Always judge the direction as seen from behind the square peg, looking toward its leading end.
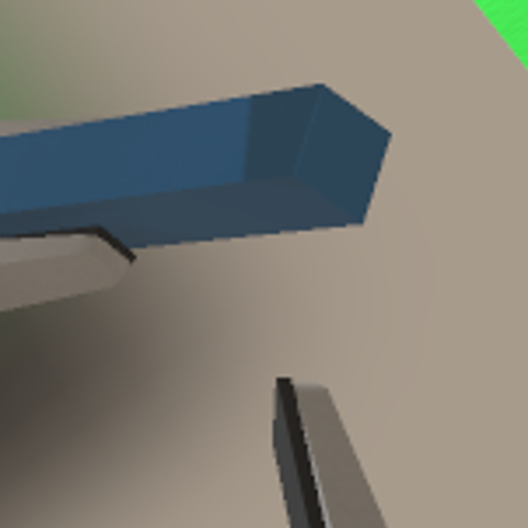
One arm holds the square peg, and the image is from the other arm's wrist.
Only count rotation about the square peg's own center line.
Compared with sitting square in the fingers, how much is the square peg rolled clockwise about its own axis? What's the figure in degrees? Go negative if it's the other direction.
6.3

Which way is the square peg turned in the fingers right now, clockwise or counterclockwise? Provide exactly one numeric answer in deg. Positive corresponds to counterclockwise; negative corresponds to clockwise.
-6.3
